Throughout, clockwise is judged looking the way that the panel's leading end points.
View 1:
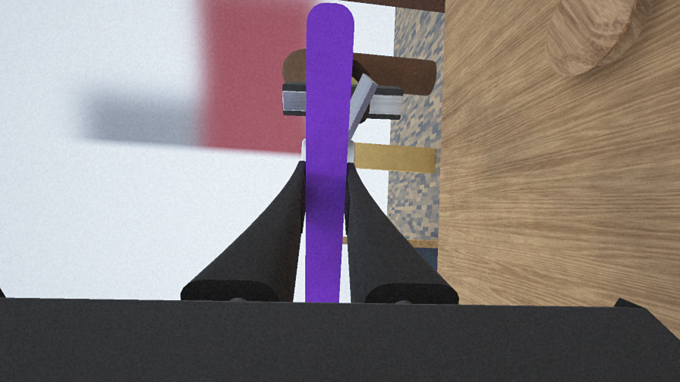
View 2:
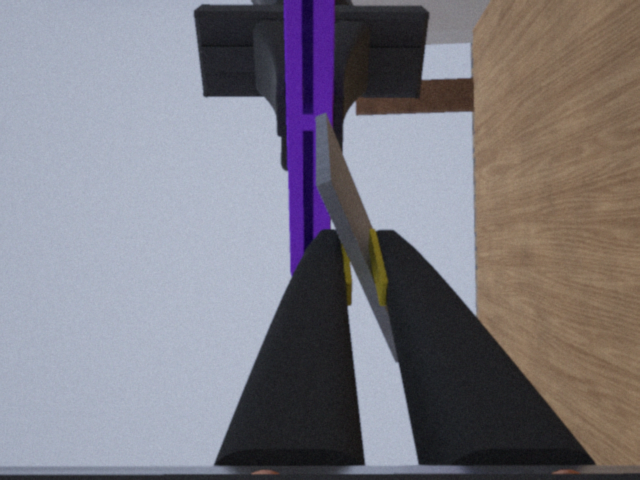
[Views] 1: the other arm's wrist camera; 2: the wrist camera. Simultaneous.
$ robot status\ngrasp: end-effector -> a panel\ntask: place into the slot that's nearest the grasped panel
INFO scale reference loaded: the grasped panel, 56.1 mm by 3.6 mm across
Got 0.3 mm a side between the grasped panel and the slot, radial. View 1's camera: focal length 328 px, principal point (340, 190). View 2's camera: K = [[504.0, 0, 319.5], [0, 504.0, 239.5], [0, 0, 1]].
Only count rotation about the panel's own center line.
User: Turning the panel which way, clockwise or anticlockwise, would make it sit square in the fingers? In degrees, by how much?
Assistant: 23° clockwise
